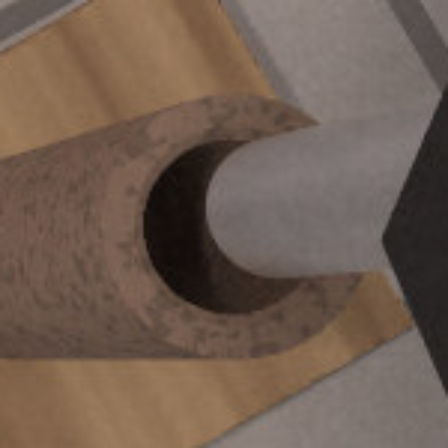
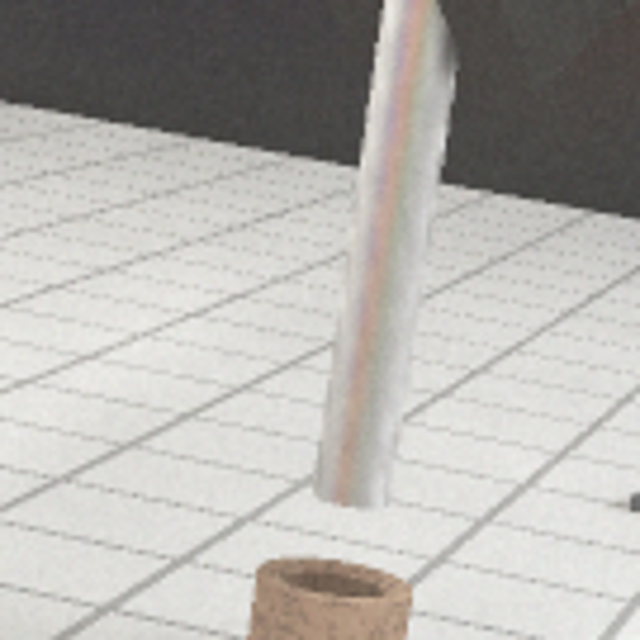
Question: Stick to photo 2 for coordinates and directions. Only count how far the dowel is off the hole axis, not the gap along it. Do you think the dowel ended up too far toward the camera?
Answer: Yes
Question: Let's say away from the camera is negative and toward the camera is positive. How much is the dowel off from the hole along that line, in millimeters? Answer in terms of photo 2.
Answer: +1.0 mm
